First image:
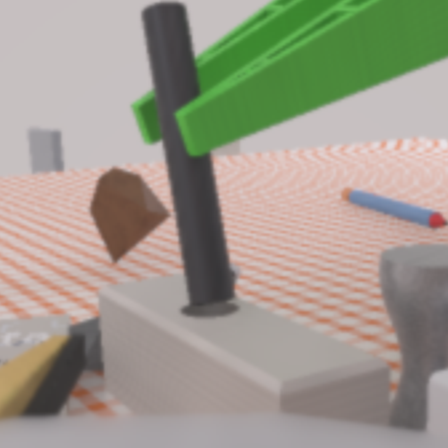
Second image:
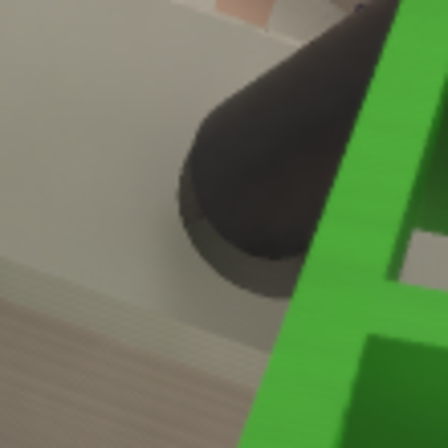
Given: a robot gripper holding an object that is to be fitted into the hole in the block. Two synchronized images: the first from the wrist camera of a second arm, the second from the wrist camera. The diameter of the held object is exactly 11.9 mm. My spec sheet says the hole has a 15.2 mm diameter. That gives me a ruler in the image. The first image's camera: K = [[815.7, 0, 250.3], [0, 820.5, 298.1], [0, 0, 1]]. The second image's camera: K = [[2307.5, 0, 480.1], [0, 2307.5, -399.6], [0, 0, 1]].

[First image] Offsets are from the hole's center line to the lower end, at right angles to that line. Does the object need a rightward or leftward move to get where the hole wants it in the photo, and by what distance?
Leftward, 0.9 mm
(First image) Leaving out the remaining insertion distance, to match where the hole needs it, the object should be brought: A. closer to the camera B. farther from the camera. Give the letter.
B
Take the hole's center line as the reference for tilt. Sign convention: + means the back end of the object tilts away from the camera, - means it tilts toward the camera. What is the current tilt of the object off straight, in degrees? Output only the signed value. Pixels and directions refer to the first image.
+19.1
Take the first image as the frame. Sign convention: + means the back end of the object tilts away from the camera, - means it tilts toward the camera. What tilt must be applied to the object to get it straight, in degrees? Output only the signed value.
-19.1
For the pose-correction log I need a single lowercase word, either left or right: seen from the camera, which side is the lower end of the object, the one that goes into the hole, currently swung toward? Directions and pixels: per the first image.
right
